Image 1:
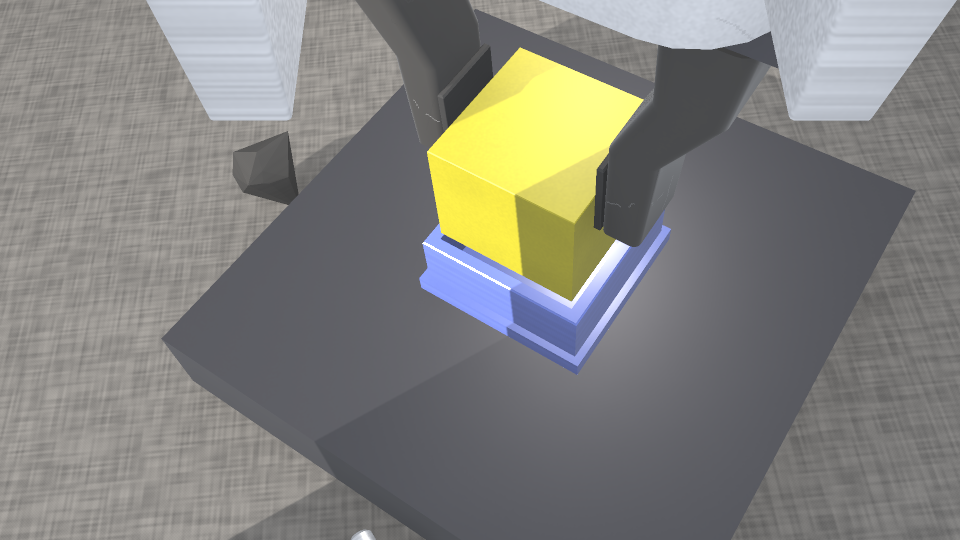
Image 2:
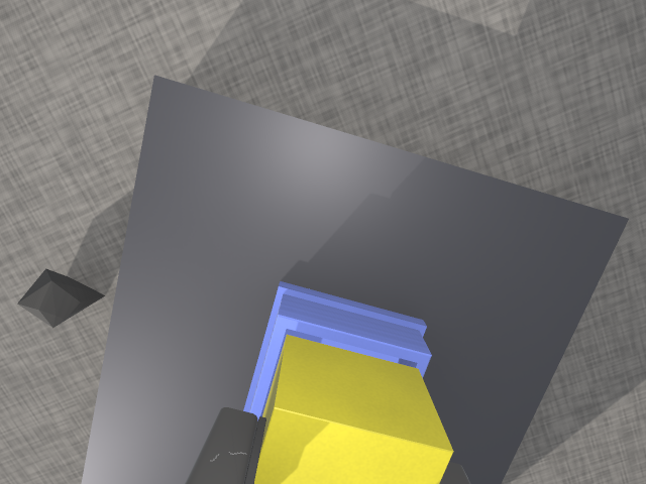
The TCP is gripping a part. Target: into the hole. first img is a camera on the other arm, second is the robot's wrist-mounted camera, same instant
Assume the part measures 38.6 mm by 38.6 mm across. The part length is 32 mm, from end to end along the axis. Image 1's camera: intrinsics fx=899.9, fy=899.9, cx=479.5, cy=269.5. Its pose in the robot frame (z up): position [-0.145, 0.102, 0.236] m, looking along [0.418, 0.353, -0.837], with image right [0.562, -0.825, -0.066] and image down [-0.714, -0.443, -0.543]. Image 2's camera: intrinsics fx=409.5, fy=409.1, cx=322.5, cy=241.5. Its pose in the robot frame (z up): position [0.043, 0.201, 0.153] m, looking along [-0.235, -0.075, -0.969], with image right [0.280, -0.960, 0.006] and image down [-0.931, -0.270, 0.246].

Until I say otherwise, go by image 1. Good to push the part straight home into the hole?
Yes. It's lined up and straight, so slide it straight in.
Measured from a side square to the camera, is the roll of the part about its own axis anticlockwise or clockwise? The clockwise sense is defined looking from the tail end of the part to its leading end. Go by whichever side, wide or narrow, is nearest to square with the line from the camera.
Clockwise
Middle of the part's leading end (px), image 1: [545, 213]
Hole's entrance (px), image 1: [545, 218]
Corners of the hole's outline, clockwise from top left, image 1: [523, 139], [650, 198], [571, 308], [440, 238]
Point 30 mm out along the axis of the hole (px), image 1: [545, 141]
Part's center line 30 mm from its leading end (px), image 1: [545, 134]
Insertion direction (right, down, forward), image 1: [0.07, 0.54, 0.84]
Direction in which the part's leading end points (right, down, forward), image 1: [0.07, 0.54, 0.84]
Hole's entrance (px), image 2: [333, 403]
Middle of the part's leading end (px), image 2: [333, 408]
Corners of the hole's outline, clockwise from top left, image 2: [286, 328], [417, 362], [375, 471], [252, 442]
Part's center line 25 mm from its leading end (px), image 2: [337, 478]
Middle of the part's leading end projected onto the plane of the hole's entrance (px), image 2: [333, 403]
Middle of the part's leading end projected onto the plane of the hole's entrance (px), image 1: [545, 218]
